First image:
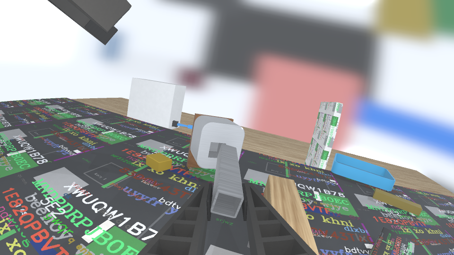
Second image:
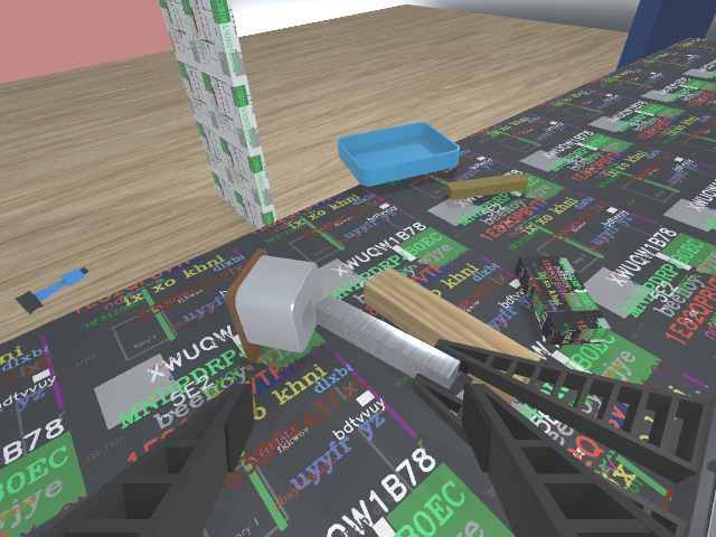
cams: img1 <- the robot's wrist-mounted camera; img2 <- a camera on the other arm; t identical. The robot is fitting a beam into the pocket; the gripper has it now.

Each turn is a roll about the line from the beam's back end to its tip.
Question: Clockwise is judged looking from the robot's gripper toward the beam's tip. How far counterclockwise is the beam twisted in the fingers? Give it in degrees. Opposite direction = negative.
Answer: -17
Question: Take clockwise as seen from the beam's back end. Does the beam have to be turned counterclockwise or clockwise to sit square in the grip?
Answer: counterclockwise
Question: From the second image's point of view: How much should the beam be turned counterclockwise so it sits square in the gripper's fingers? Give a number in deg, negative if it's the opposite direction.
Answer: 17
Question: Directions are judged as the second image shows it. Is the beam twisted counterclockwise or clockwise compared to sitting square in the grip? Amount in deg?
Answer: clockwise, 17 deg
